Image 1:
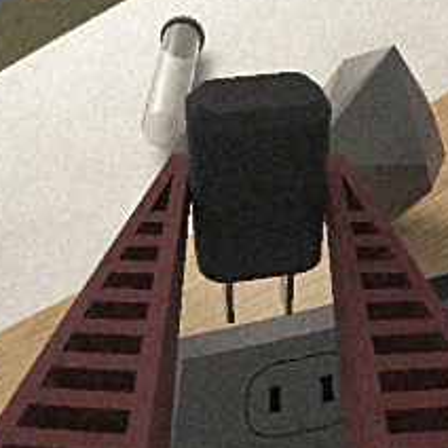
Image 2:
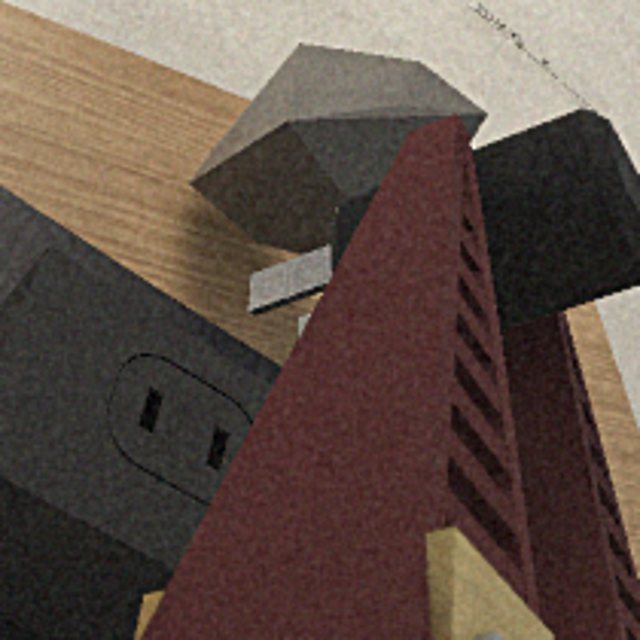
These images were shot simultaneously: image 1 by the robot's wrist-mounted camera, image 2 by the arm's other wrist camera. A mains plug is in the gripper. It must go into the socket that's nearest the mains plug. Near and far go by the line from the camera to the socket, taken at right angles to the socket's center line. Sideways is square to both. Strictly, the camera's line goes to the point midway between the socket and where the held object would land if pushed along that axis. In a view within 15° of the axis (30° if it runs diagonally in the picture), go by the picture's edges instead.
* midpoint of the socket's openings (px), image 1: (300, 394)
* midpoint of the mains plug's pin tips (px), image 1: (257, 310)
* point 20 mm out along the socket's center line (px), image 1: (271, 344)
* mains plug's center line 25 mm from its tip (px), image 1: (257, 224)
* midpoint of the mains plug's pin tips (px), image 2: (275, 317)
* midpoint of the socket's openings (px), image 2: (186, 430)
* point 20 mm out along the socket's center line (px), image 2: (259, 372)
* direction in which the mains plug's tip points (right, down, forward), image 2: [-0.88, 0.32, 0.35]
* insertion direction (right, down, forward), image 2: [-0.66, 0.53, 0.54]
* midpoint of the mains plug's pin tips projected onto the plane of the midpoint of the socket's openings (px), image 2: (186, 391)
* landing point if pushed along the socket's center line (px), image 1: (293, 372)
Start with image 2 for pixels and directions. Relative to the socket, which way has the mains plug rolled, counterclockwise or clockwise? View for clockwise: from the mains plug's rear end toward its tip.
counterclockwise
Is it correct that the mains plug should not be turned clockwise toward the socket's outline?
No
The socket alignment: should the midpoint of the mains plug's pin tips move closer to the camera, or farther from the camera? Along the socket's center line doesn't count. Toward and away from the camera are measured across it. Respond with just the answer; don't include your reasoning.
closer
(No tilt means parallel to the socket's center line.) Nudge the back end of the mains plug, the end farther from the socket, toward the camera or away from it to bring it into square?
Toward the camera
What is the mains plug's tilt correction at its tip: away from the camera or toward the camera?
The tip needs 11° away from the camera.
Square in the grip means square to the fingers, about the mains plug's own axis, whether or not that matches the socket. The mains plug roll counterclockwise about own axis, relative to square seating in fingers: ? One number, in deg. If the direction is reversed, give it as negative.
11
